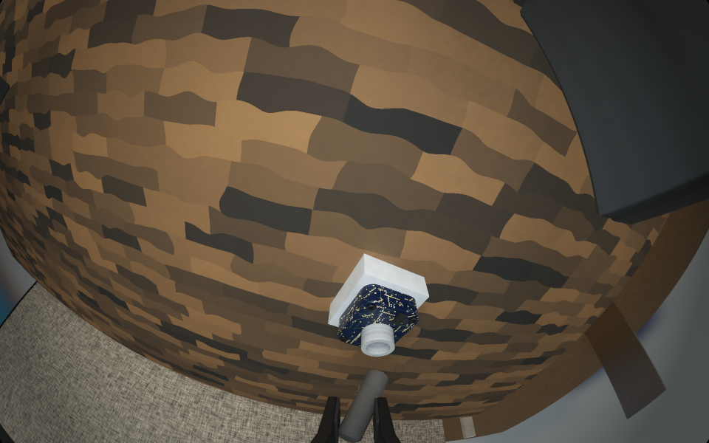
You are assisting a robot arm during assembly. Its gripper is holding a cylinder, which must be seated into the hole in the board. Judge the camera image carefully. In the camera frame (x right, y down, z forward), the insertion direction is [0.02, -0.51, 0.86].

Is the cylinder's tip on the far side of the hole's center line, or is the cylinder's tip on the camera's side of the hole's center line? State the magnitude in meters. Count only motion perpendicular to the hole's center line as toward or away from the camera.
0.0007 m to the camera's side
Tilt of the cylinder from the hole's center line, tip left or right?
right
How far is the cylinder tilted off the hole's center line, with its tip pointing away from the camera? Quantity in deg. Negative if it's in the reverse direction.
10
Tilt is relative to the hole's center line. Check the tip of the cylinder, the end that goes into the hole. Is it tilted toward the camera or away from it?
Away from it
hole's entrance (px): x=378, y=348
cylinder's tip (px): x=378, y=374
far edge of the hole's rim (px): x=378, y=354
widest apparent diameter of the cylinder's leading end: 16 px
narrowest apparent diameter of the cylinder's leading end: 8 px
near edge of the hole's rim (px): x=377, y=342
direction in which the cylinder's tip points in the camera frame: [0.39, -0.35, 0.85]
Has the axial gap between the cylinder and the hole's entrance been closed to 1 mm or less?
no
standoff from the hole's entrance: 0.0205 m
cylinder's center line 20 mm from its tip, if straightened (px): x=379, y=402
